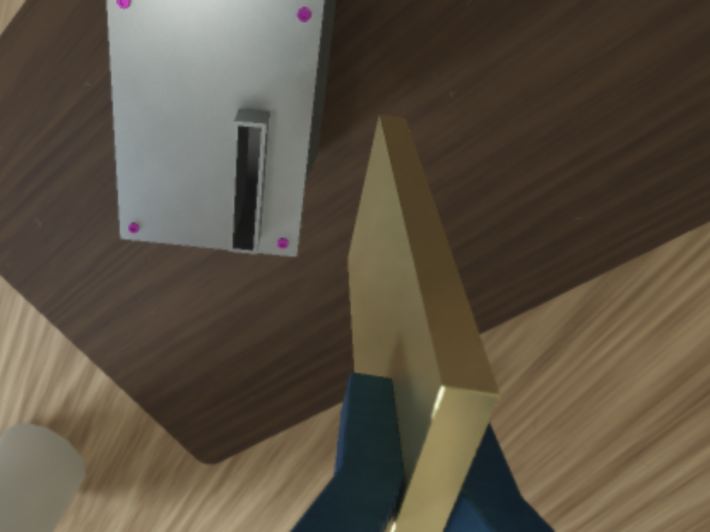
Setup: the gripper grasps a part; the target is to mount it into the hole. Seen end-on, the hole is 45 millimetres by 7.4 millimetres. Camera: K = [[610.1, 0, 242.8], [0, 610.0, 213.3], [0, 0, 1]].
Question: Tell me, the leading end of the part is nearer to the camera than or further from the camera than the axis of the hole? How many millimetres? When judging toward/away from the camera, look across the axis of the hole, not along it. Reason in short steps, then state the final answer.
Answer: Tip at (374, 192), hole at (246, 191)
Gap along the axis ≈ 25.4 mm
Pushed straight in, it lands at (368, 156)
Its miss has a component of 42.2 px nearer to the camera
Scale that way ≈ 2.86 px/mm
Offset = 42.2 / 2.86 = 14.8 mm
=> 14.8 mm nearer
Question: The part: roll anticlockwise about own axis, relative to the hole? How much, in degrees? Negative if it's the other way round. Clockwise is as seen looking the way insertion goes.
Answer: -3
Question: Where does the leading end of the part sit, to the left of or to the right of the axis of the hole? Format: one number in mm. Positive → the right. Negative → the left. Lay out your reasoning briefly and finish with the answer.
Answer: Tip at (374, 192), hole at (246, 191)
Gap along the axis ≈ 25.4 mm
Pushed straight in, it lands at (368, 156)
Its miss has a component of 120.1 px to the right
Scale that way ≈ 3.15 px/mm
Offset = 120.1 / 3.15 = 38.1 mm
=> 38.1
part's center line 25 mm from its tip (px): (382, 239)
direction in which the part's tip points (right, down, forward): [0.12, -0.47, 0.87]
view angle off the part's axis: 27 deg
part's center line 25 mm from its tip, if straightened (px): (382, 239)
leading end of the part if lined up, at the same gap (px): (236, 229)
